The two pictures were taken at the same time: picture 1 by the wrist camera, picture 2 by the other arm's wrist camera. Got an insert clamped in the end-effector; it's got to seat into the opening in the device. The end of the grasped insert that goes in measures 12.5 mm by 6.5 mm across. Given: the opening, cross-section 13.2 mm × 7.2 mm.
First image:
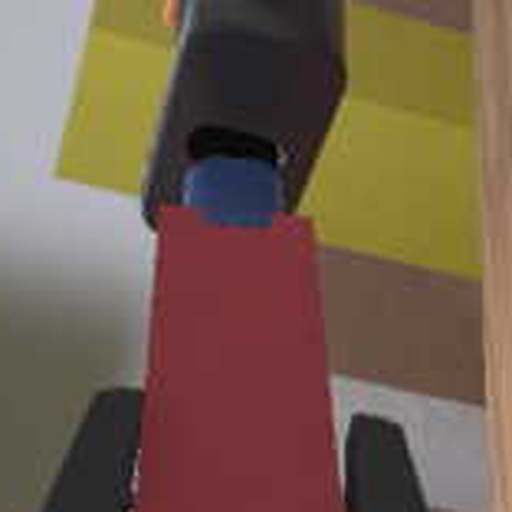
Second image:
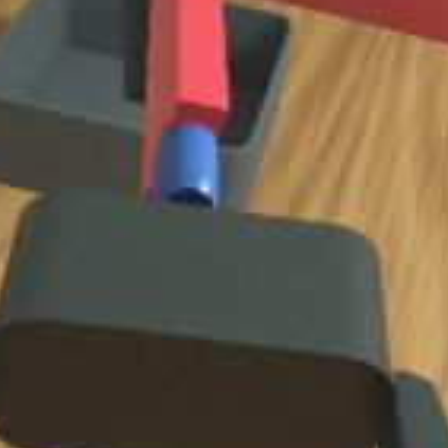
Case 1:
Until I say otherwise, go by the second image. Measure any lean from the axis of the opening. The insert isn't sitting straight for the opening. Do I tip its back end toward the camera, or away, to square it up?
Toward
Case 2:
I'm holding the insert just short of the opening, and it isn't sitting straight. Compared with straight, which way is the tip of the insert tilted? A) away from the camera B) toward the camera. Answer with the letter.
B
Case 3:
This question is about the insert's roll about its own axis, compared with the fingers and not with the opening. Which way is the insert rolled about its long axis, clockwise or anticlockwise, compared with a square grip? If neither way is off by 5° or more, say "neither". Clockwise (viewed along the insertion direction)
neither
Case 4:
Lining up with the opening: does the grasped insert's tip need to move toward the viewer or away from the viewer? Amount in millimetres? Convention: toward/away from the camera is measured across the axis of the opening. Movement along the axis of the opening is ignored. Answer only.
0 mm
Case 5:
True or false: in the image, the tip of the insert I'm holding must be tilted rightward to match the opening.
False
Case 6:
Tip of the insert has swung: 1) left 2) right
2
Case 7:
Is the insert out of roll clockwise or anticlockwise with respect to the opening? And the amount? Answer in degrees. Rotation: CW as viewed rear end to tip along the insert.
9.2° anticlockwise
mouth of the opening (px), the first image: (234, 151)
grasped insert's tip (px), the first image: (233, 175)
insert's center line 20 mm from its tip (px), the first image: (234, 281)
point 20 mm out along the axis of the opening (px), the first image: (223, 254)
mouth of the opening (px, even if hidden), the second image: (196, 272)
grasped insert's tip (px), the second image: (183, 222)
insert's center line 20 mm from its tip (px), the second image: (183, 120)
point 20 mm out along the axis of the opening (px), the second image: (205, 153)
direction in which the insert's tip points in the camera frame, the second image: [0.01, 0.59, -0.80]
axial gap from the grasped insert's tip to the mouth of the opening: 7 mm
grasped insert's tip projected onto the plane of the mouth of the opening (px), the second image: (178, 269)
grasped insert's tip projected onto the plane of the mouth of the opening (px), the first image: (237, 140)
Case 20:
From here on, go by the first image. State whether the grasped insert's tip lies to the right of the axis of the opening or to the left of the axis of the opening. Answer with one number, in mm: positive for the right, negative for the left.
0
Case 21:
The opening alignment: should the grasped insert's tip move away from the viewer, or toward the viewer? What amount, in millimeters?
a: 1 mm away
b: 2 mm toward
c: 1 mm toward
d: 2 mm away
d
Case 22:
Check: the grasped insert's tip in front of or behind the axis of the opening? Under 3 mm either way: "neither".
neither
